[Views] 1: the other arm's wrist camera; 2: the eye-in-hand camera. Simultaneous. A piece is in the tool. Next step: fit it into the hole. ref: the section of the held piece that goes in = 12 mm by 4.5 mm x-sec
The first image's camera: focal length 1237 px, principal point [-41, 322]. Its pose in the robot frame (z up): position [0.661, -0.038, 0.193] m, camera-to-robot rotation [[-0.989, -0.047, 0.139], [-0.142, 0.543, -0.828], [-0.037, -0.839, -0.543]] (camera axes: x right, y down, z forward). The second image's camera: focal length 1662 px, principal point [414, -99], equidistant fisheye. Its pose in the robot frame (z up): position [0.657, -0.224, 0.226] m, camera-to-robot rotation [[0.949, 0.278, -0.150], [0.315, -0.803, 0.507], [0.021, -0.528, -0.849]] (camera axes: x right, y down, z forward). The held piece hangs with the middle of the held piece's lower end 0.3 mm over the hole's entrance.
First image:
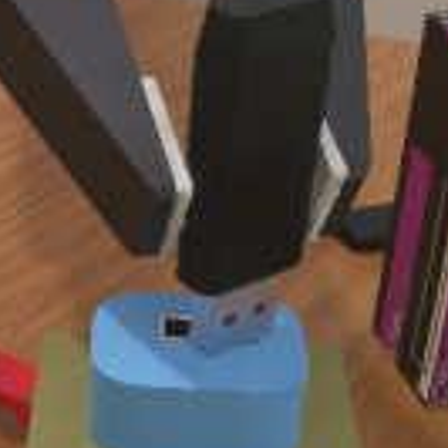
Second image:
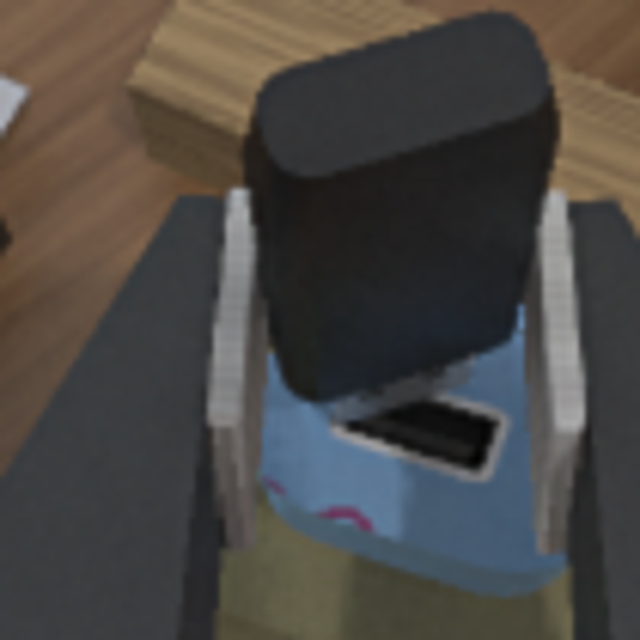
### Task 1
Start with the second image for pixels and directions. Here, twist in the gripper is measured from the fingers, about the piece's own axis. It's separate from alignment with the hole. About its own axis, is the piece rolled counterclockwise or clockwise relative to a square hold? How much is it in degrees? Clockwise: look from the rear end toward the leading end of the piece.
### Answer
19.3° counterclockwise

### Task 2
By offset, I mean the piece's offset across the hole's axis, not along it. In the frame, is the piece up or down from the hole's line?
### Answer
It's up from the line in the frame.

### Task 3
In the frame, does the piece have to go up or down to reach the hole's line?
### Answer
It has to go down in the frame.

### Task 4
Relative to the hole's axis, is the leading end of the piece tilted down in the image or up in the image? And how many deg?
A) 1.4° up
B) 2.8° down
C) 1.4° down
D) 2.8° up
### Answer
B

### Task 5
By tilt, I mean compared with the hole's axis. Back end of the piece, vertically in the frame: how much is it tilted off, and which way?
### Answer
2.8°, up

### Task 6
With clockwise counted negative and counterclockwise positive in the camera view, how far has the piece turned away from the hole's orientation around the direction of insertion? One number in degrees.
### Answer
+37.5°

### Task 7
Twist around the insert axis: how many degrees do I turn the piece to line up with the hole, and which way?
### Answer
37.5°, clockwise

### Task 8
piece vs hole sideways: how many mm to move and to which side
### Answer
2.1 mm, right

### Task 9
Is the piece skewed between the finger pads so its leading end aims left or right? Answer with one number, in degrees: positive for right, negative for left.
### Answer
-0.6
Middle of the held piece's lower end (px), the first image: [230, 339]
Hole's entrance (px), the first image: [207, 329]
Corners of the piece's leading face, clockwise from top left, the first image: [187, 344], [252, 318], [273, 334], [206, 360]
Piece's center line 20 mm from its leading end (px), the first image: [244, 219]
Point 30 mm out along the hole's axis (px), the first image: [224, 140]
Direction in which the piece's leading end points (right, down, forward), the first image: [0.03, 0.81, 0.58]
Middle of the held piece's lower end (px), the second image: [393, 381]
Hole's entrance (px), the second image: [418, 424]
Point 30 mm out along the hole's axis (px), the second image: [429, 314]
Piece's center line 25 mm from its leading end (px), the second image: [397, 269]
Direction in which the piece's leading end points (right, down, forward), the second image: [-0.02, 0.57, 0.82]
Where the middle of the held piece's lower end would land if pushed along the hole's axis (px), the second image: [393, 382]
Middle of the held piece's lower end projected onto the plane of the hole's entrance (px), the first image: [230, 341]
